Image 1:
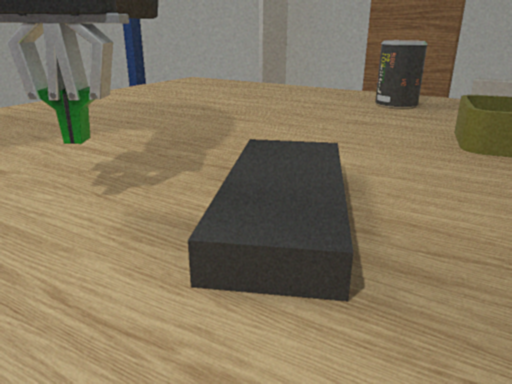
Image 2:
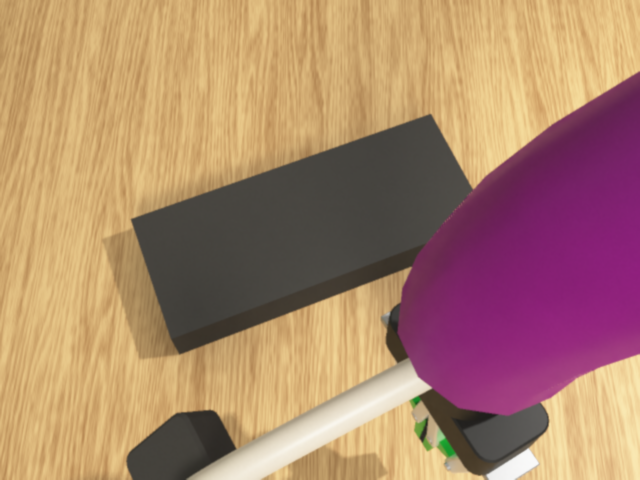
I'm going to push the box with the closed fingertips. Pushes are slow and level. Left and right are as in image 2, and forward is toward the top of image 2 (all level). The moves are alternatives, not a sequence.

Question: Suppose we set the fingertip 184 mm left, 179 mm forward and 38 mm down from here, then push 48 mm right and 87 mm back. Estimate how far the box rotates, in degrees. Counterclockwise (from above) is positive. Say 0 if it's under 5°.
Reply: 30

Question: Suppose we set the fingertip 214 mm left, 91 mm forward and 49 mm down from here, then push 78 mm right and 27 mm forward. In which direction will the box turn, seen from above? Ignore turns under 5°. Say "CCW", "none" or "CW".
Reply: none

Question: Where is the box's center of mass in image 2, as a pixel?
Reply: (309, 229)

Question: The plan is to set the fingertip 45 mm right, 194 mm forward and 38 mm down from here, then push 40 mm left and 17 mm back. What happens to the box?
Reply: It slides along with almost no turn.

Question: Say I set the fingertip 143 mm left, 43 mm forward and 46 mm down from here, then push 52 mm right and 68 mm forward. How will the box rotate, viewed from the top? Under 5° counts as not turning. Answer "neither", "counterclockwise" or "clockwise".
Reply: clockwise

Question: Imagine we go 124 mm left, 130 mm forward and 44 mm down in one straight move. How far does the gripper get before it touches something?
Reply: About 115 mm

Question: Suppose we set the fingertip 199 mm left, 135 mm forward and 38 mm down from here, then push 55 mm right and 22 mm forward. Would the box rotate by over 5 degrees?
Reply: Yes.

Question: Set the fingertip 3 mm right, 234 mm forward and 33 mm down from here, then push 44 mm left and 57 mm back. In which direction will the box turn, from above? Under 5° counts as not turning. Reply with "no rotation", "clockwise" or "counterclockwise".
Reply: clockwise

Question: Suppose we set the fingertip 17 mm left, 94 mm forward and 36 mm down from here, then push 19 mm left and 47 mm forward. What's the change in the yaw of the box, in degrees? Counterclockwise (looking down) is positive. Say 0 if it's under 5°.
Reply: 19

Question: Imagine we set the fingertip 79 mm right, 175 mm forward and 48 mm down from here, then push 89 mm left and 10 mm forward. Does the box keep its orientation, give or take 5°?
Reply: No.

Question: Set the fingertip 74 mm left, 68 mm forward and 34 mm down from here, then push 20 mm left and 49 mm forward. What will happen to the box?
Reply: It slides, and turns clockwise by about 15° (seen from above).

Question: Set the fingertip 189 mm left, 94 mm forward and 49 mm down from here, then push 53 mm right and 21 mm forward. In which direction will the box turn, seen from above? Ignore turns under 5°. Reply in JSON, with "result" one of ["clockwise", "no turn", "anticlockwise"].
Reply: {"result": "no turn"}

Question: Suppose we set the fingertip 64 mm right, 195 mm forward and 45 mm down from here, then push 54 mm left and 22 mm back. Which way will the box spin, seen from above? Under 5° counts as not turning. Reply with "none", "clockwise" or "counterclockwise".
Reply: none

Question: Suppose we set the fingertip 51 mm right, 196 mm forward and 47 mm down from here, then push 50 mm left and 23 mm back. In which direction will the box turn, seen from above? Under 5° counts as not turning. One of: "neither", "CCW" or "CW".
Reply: neither

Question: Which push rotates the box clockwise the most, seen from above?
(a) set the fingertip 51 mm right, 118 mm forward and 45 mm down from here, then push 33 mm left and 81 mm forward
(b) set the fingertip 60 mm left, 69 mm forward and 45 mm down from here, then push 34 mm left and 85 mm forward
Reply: (b)
